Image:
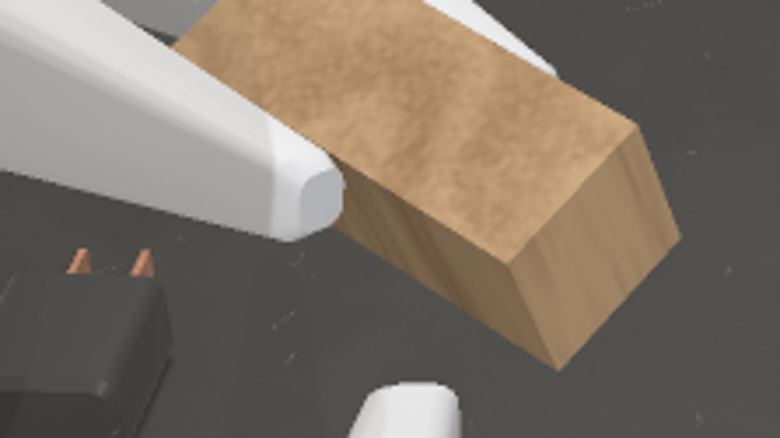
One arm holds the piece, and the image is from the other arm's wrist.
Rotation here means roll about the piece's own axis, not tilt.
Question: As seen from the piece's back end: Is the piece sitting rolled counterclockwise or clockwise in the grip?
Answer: clockwise

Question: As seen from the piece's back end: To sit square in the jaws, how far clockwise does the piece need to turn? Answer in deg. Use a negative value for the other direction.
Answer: -31.2

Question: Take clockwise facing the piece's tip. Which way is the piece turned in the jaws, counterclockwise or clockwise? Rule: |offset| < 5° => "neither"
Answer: counterclockwise

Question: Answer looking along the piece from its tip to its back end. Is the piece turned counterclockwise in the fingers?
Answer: yes
